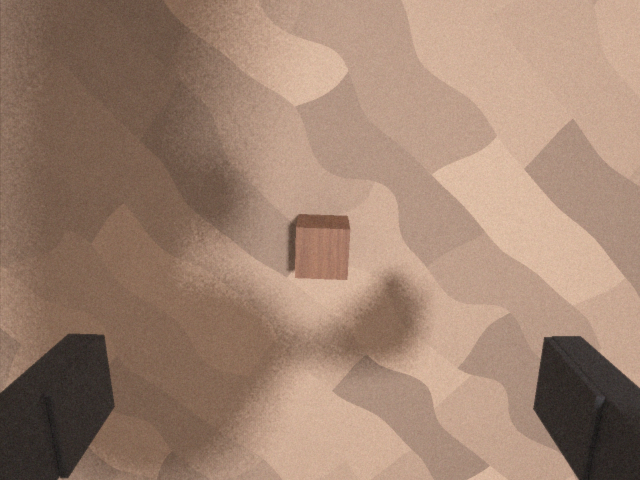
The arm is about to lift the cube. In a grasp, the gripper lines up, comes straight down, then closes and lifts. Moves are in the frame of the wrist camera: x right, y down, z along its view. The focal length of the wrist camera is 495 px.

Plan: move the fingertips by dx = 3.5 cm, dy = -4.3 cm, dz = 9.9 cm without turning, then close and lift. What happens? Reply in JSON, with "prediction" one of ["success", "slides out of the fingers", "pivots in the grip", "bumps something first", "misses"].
{"prediction": "slides out of the fingers"}

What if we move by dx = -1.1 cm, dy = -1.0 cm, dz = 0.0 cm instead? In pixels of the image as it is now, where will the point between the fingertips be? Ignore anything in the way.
(277, 332)

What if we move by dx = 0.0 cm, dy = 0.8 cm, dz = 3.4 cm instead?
(322, 367)
